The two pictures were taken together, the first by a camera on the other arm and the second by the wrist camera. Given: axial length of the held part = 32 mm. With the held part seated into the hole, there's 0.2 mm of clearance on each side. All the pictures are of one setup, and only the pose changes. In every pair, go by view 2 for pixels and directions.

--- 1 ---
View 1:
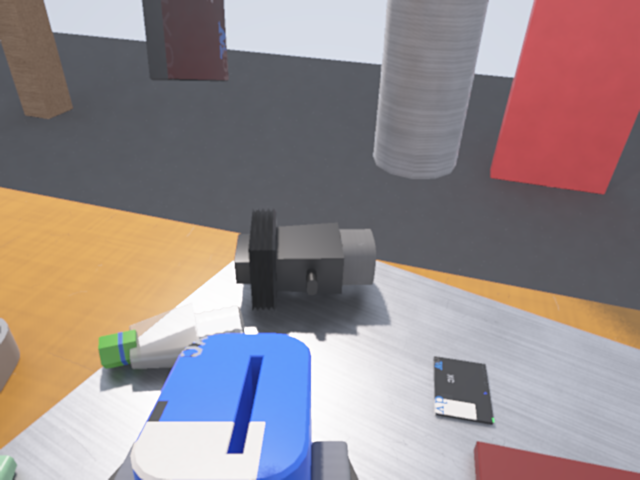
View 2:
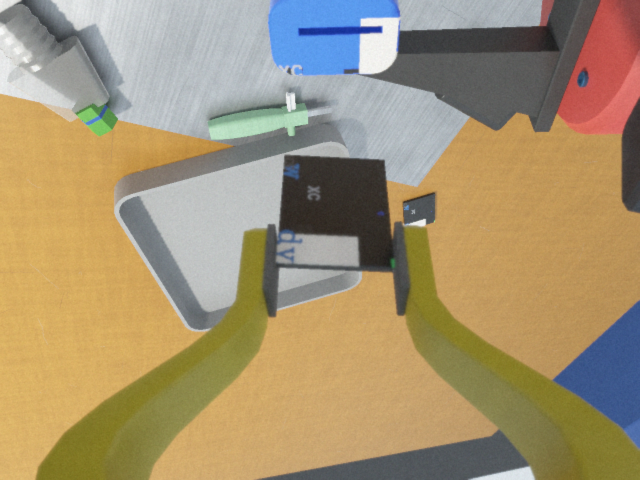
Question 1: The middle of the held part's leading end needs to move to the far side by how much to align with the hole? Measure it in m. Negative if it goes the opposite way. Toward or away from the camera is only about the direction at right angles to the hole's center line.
-0.005

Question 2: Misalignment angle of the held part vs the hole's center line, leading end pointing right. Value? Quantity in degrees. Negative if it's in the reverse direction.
0

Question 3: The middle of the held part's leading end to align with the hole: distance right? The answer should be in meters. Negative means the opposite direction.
0.003

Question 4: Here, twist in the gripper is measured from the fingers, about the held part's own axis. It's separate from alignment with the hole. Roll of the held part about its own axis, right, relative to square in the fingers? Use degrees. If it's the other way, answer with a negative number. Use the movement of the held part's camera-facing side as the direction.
5
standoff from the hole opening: 0.049 m

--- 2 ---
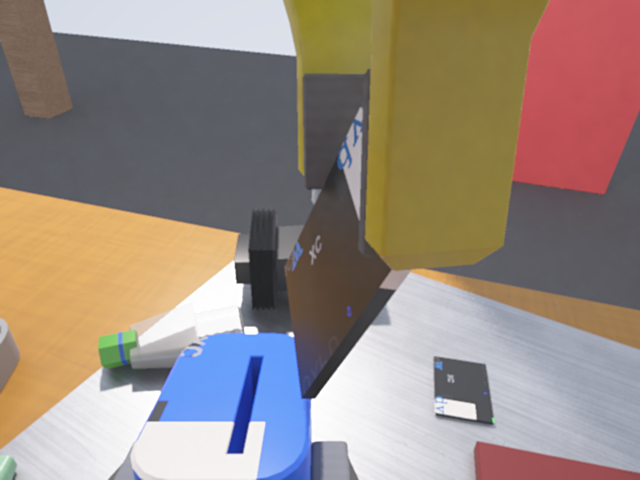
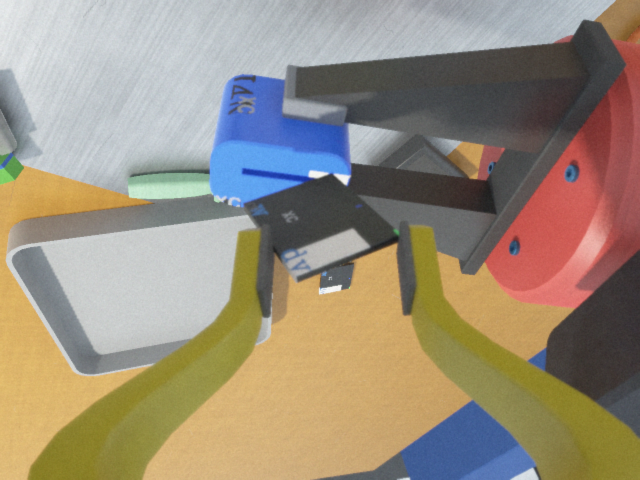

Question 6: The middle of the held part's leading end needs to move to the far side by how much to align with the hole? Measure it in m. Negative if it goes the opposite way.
0.008

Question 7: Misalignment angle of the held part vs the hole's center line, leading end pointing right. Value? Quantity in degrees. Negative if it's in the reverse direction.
-24

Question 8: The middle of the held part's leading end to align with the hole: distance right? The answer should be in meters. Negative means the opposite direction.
-0.001

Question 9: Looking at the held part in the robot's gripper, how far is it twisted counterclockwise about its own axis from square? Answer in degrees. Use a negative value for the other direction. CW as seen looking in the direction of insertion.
5
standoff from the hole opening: 0.013 m

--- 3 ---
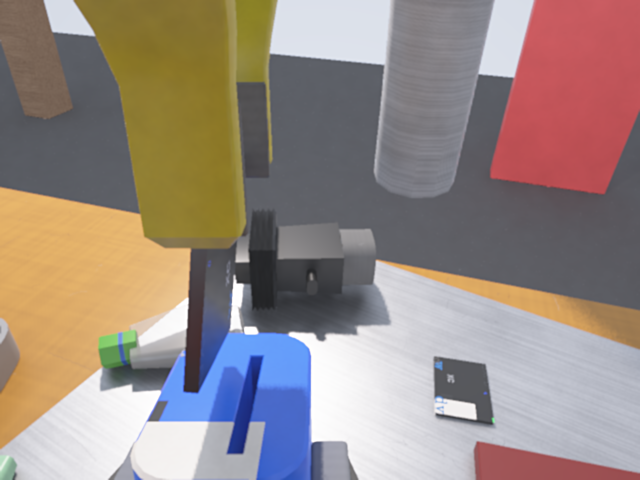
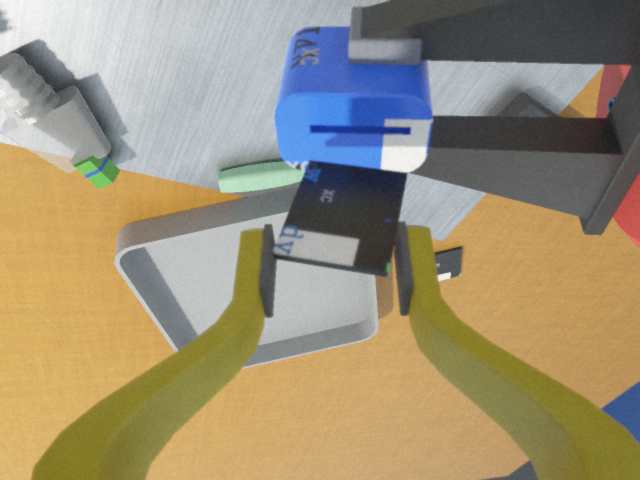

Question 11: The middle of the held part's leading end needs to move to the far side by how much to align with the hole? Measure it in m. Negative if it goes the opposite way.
-0.005

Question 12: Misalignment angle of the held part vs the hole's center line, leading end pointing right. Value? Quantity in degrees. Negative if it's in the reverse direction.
9

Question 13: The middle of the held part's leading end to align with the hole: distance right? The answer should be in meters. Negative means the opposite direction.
0.000

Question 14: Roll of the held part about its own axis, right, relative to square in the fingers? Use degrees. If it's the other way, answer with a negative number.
1
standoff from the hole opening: 0.008 m

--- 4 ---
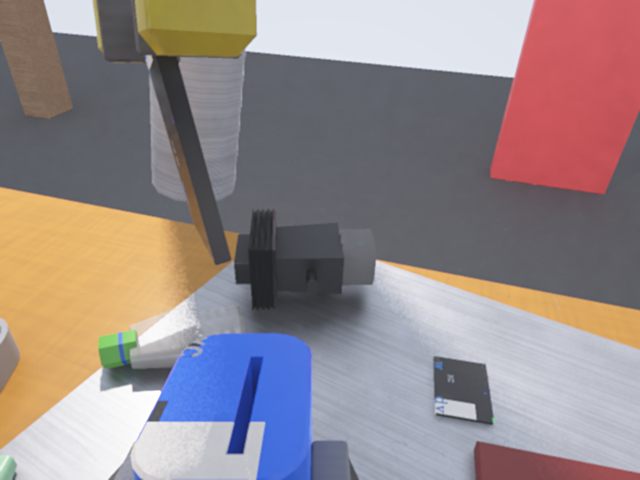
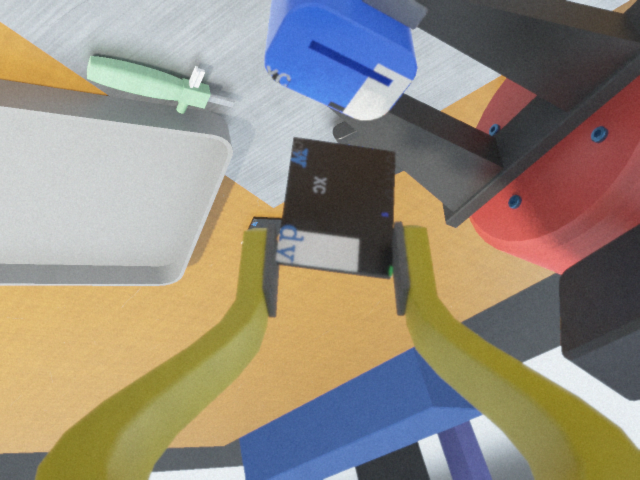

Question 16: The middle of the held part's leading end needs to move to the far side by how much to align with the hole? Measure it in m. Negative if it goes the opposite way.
-0.003

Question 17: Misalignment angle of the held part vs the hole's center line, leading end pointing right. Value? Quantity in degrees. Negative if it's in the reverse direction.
5

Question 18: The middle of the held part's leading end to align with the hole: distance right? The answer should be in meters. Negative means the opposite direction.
0.003

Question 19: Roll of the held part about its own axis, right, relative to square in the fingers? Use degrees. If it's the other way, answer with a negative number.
9
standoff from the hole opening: 0.027 m

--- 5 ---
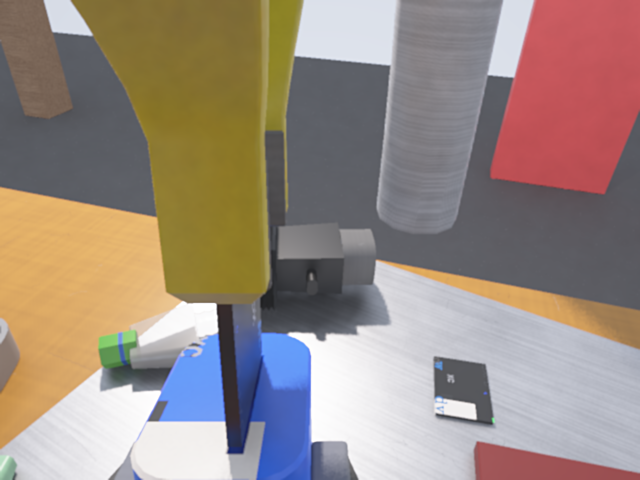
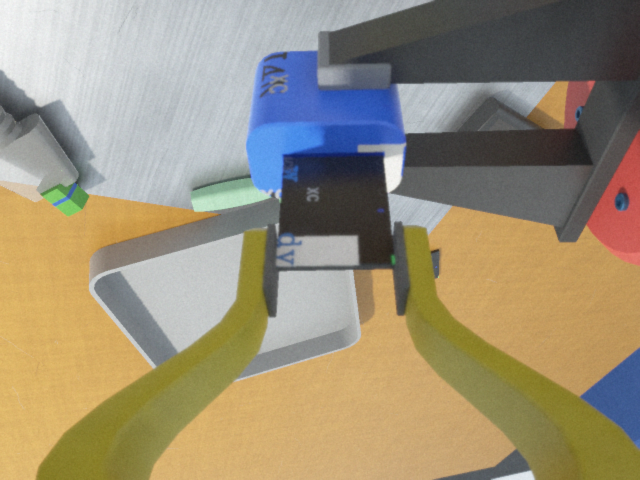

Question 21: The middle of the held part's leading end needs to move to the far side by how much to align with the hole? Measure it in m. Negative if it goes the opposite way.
0.000

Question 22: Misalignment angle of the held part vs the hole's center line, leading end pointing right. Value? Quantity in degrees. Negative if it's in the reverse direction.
0

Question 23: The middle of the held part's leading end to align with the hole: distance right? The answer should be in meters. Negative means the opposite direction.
0.000

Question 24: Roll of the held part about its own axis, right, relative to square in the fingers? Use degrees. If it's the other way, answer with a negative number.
0
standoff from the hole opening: 0.001 m

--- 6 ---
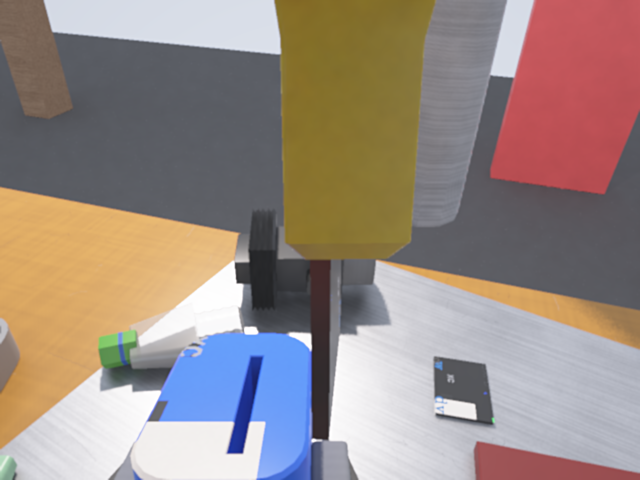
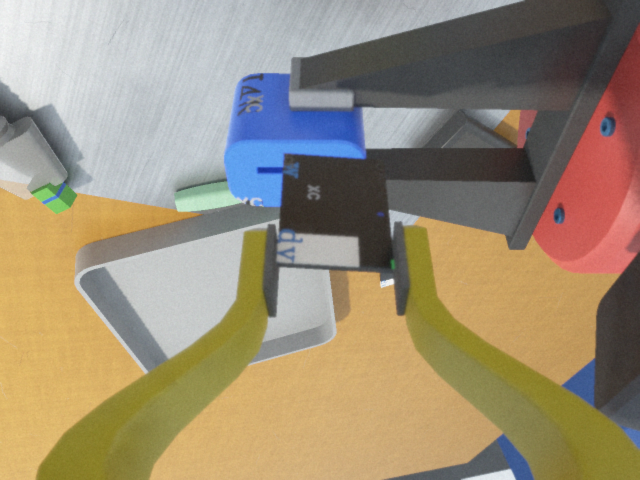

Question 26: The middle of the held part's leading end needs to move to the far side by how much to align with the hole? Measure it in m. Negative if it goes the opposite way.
0.013

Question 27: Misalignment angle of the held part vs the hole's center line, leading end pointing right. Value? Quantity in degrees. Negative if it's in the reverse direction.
0

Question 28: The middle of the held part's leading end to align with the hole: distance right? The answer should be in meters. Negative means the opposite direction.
-0.008

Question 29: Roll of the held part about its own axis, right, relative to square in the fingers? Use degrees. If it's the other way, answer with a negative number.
7
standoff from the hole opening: 0.009 m
